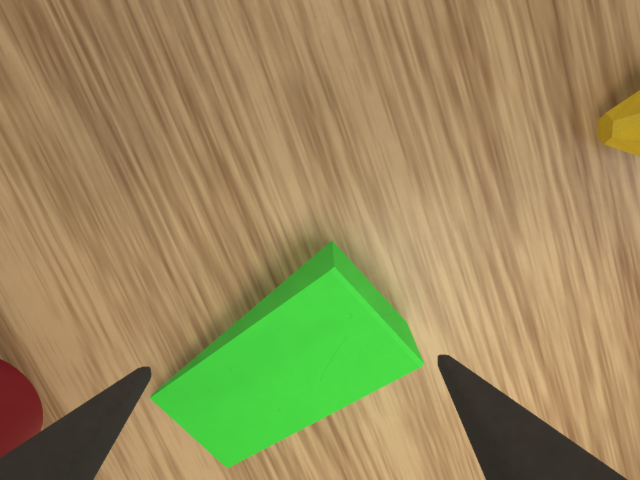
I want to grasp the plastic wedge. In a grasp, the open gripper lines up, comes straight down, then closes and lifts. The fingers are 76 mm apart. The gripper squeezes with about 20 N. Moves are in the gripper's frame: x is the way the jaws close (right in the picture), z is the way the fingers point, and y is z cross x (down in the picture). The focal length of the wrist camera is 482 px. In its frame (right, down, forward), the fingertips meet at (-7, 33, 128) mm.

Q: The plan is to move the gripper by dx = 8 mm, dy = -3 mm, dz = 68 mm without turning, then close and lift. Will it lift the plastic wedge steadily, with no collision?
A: No.

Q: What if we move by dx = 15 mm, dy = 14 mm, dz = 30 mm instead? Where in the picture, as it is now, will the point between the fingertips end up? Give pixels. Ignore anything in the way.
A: (346, 357)

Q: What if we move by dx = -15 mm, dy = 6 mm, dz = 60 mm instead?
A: (264, 304)

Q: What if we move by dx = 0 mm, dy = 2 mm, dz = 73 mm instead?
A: (303, 281)

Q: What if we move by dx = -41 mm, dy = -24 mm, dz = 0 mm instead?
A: (127, 288)

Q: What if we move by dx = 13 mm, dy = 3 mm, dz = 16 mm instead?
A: (342, 345)

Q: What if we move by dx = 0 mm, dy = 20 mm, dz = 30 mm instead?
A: (302, 376)

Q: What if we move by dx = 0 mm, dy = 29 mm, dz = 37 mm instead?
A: (304, 386)
